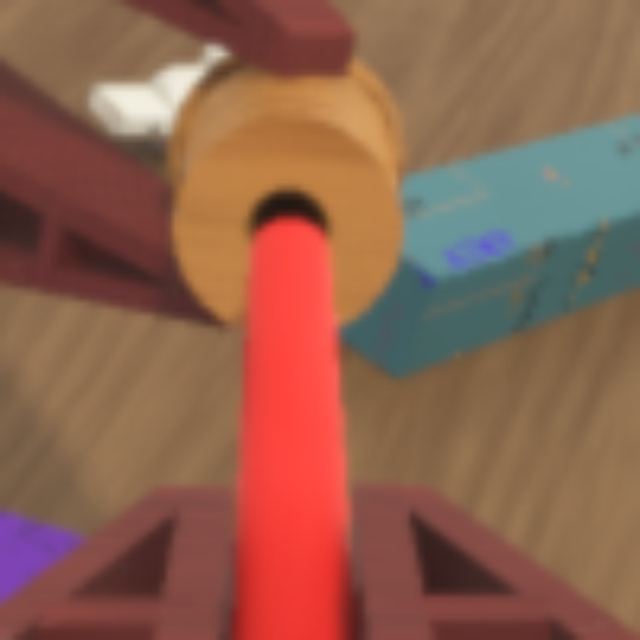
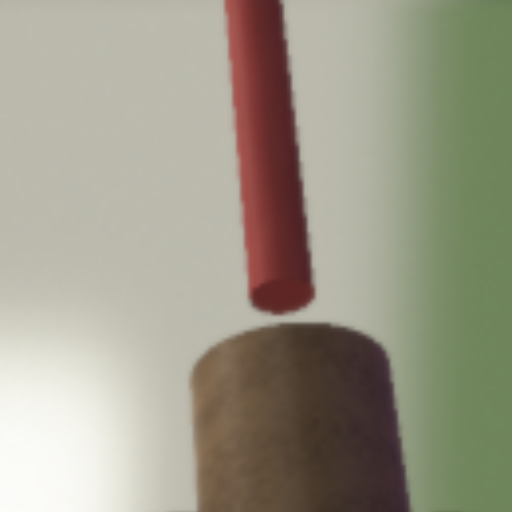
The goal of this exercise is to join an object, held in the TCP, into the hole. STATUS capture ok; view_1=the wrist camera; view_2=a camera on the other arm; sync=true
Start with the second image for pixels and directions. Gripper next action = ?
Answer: It's lined up and straight, so slide it straight in.
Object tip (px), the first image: [289, 259]
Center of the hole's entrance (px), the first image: [288, 229]
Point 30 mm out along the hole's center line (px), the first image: [288, 345]
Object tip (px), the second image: [282, 296]
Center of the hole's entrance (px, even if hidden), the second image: [290, 375]
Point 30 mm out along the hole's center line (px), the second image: [265, 123]
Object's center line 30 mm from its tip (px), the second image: [259, 60]
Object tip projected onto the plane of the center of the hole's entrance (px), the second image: [289, 376]
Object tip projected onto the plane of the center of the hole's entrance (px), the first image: [289, 229]
